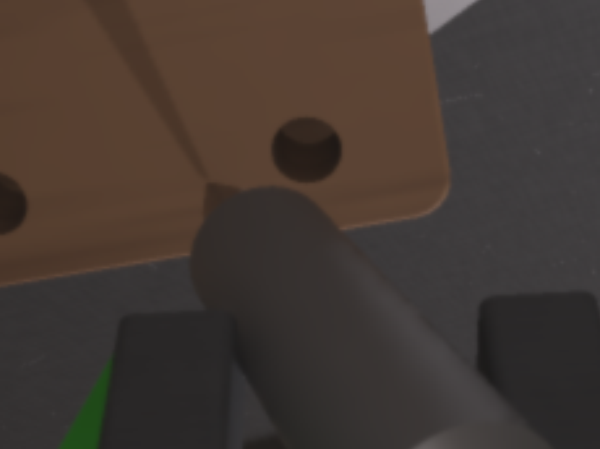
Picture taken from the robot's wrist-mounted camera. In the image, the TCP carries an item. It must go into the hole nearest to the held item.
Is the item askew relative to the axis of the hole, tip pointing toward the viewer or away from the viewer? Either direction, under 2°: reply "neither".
away
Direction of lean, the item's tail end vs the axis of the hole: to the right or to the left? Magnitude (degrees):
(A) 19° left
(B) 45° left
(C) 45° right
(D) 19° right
D
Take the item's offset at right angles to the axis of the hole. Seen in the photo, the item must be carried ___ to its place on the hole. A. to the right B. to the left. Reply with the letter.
A
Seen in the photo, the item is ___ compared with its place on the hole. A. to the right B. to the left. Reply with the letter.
B
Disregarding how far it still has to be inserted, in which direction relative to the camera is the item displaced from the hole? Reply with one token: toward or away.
away
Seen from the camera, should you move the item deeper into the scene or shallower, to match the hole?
Shallower
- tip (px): (209, 185)
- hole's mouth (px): (306, 150)
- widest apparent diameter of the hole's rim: 71 px
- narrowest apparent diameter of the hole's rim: 66 px
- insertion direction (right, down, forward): [-0.01, -0.35, 0.94]
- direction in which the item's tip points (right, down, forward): [-0.34, -0.30, 0.89]
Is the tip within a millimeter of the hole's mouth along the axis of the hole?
yes
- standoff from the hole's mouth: 0.0003 m
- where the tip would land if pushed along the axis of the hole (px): (209, 184)
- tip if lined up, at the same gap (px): (306, 151)
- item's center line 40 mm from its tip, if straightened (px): (146, 433)
